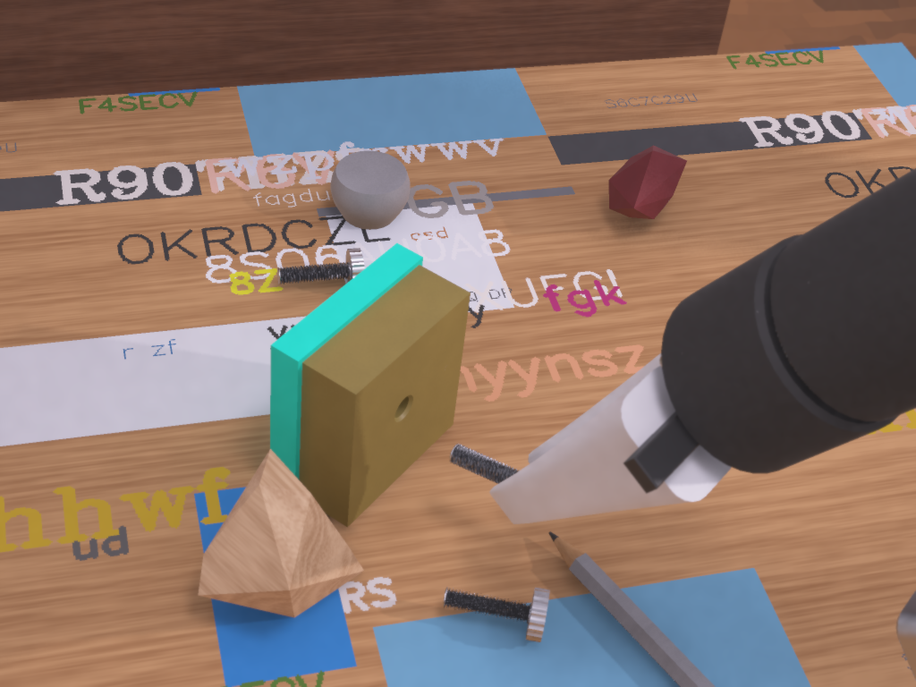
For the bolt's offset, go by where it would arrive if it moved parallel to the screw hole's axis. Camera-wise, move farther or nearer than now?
Farther
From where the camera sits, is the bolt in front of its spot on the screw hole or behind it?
in front
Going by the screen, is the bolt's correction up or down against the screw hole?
The correction is up on the screen.
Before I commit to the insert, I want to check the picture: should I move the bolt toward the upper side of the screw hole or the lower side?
Move it toward the upper side in the picture.
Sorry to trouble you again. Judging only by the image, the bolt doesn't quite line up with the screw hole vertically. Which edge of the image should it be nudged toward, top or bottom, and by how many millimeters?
Top, 4.6 mm
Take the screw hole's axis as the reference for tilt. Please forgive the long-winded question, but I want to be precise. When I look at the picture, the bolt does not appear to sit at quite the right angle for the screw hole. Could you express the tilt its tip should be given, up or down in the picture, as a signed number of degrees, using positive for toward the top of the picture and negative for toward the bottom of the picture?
+6°
